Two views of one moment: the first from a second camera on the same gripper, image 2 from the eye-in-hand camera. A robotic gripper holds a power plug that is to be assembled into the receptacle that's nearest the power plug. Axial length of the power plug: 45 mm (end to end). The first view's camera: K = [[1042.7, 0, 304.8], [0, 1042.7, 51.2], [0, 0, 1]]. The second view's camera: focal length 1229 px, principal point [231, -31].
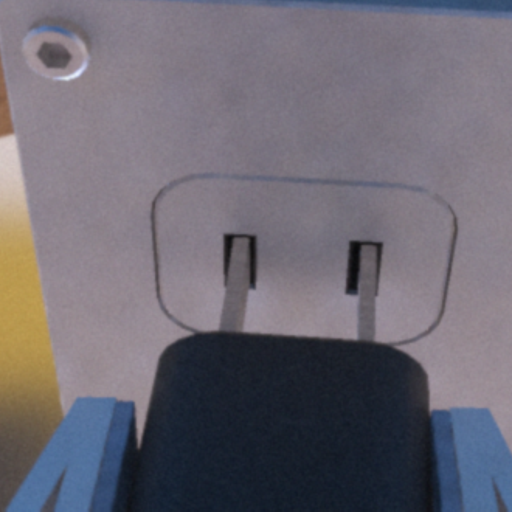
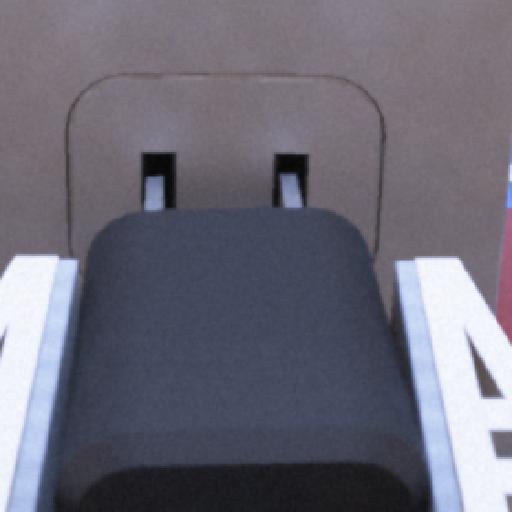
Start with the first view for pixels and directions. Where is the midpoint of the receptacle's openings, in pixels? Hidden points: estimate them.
[301, 265]
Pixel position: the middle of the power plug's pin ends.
[304, 260]
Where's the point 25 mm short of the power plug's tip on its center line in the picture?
[284, 488]
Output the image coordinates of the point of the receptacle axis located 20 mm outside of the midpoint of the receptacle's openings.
[291, 439]
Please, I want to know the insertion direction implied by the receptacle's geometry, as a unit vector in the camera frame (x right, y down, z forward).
[0.04, -0.59, 0.81]
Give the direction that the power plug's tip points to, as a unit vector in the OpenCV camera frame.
[0.07, -0.59, 0.80]
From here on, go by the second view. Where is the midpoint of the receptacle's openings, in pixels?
[224, 190]
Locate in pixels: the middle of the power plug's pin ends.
[221, 203]
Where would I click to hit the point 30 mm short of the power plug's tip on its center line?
[234, 405]
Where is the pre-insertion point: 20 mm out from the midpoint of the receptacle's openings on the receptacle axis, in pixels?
[227, 311]
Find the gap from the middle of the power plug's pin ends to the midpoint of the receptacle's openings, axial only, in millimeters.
0 mm
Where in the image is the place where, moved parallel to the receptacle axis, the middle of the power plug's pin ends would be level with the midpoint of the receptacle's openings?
[221, 201]
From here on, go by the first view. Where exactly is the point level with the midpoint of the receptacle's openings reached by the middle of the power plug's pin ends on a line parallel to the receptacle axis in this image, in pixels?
[305, 257]
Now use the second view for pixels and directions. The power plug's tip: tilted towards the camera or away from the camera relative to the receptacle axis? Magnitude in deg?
0°
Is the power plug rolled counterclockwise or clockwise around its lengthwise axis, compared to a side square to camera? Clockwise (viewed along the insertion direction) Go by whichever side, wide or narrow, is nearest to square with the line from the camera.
clockwise
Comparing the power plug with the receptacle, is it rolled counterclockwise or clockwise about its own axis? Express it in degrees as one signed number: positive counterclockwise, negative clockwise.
1
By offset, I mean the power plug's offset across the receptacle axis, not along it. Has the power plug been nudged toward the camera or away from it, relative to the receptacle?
Away from it
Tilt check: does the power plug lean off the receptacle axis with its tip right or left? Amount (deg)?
left, 1°
